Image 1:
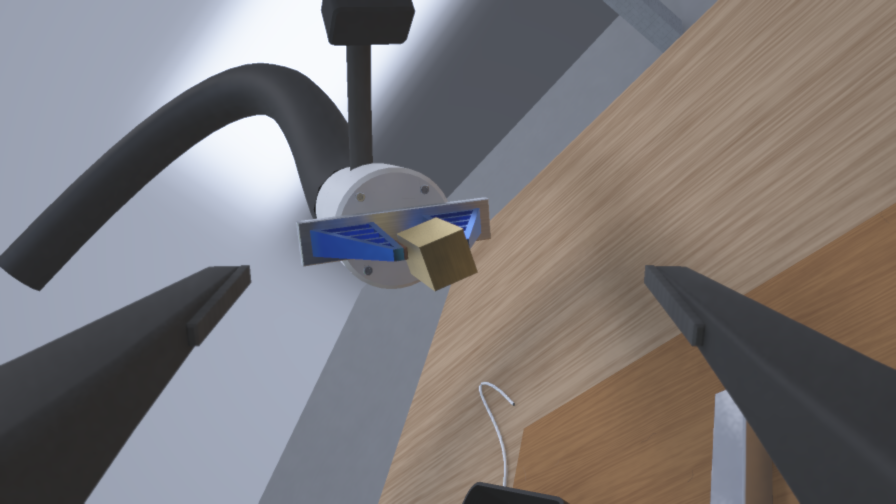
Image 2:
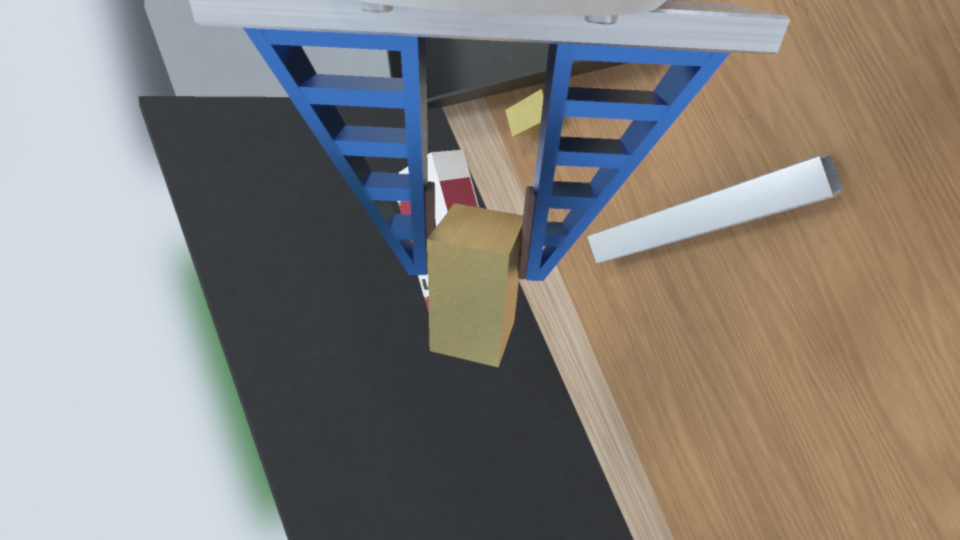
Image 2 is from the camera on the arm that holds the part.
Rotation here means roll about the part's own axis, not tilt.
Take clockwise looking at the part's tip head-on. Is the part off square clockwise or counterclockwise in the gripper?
Counterclockwise

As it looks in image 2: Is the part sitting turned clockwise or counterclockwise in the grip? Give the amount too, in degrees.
15° clockwise

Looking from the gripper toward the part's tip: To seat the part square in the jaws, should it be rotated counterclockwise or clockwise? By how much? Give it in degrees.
15° counterclockwise

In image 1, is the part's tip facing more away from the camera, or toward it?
Toward
